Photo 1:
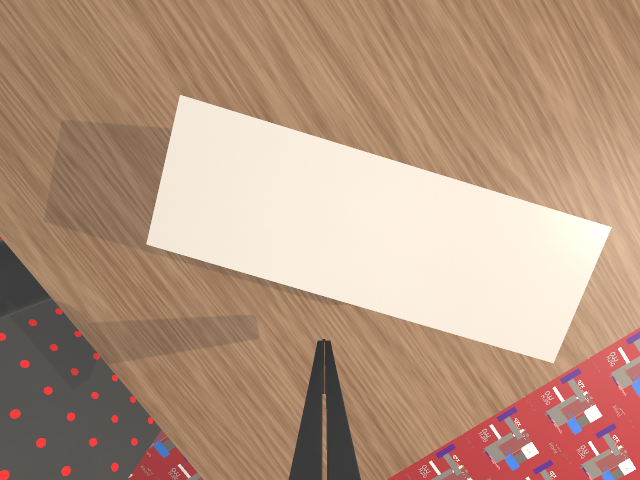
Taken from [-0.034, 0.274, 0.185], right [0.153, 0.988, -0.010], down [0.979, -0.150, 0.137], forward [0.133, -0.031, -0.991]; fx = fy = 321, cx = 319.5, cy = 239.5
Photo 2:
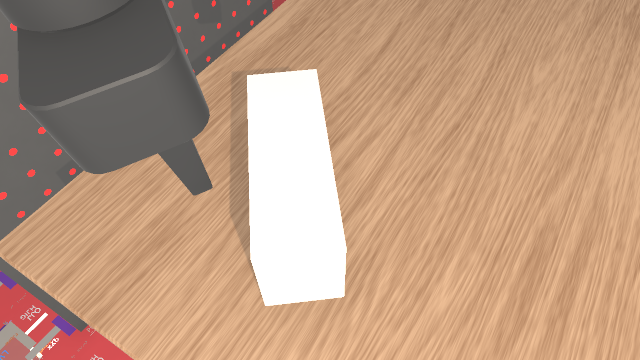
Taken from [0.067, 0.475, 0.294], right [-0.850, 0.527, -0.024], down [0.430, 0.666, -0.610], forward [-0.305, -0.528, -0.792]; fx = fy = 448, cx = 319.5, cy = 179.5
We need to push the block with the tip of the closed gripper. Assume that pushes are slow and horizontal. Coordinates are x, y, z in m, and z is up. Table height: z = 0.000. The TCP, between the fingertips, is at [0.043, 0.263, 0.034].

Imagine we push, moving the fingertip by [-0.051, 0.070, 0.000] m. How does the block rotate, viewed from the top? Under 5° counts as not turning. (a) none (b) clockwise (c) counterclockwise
c
